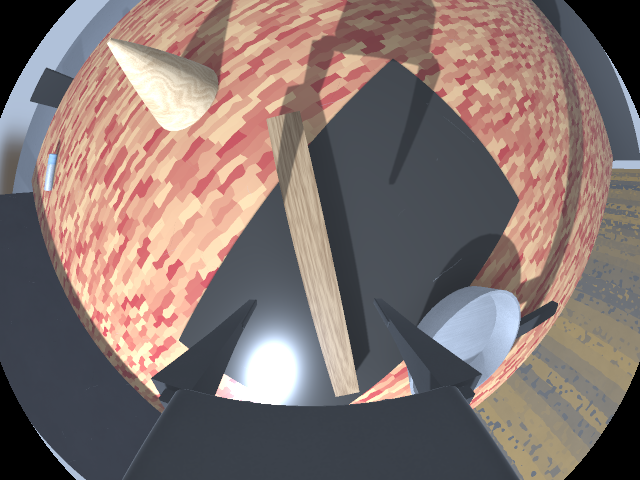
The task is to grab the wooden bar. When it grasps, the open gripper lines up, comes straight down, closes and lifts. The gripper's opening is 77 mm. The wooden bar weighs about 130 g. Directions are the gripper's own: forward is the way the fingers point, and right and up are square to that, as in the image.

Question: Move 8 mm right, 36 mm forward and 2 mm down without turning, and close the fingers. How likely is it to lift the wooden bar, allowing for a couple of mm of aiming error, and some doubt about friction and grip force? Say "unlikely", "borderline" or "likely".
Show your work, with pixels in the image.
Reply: Open fingertips: (277, 284) and (371, 283)
Their height above the table: 26 mm
Way in: clear.
The fingers overlap it by 6 mm from their tips.
Width at the pads: 27 mm
Once gripped, the pads press on it about 10° from head-on.
Weight: about 130 g
Center of mass: (320, 278), 3 mm horizontally from the middle of where it's gripped
The pads can hold that.
Answer: likely
